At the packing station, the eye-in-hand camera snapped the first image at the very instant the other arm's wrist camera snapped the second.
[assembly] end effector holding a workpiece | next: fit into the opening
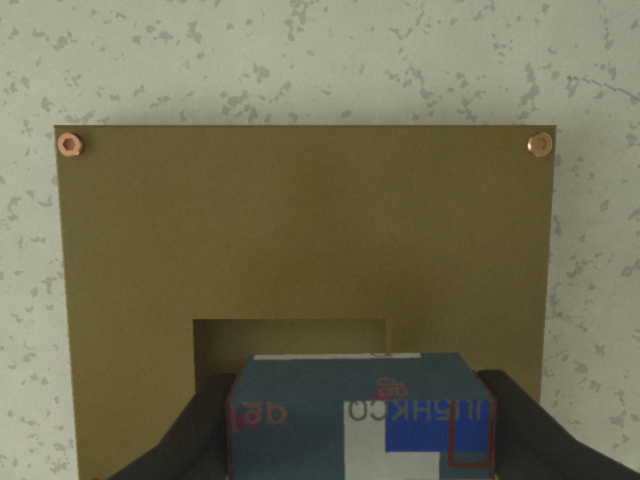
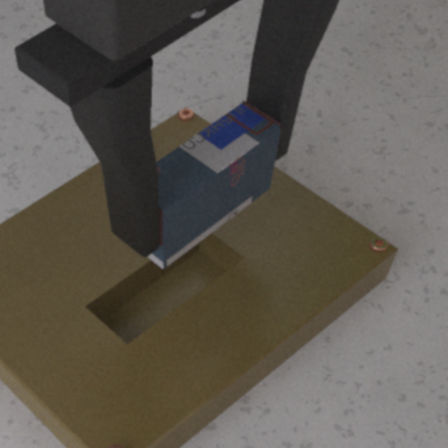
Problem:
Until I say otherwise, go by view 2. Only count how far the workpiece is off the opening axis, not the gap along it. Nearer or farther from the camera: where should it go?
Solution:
nearer
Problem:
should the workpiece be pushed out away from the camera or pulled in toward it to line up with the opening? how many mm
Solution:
pulled in toward the camera, 11.7 mm
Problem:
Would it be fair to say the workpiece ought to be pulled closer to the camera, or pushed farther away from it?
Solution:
pulled
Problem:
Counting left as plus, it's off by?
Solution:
-11.1 mm
